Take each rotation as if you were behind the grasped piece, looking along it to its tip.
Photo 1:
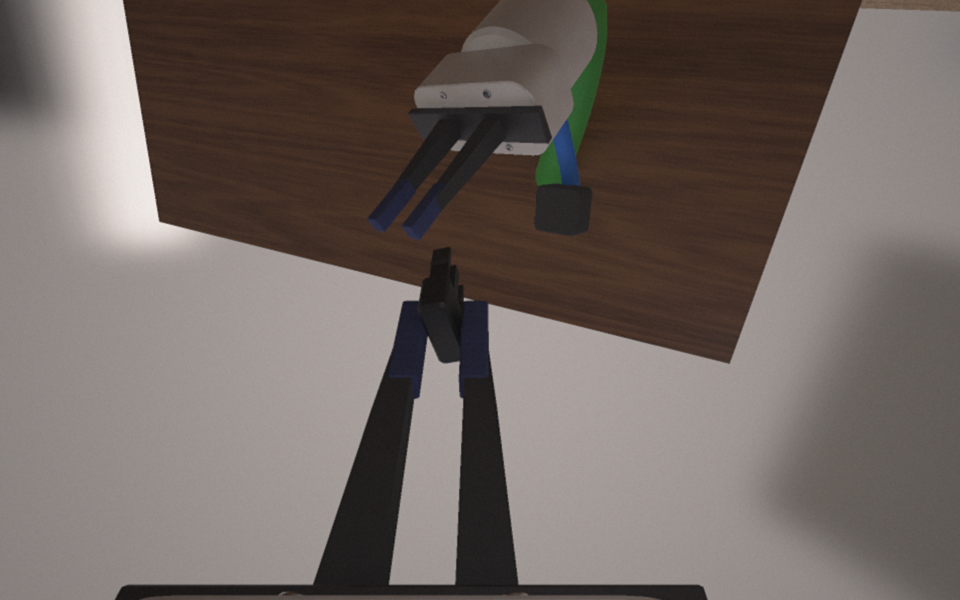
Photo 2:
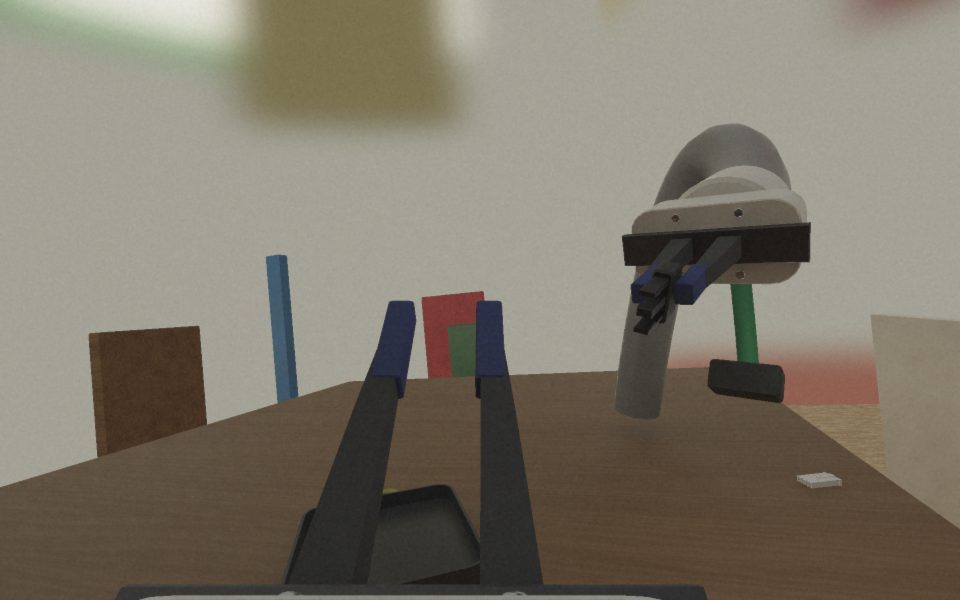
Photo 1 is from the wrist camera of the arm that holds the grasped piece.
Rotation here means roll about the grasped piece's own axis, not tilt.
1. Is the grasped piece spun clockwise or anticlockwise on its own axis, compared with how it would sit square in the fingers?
anticlockwise
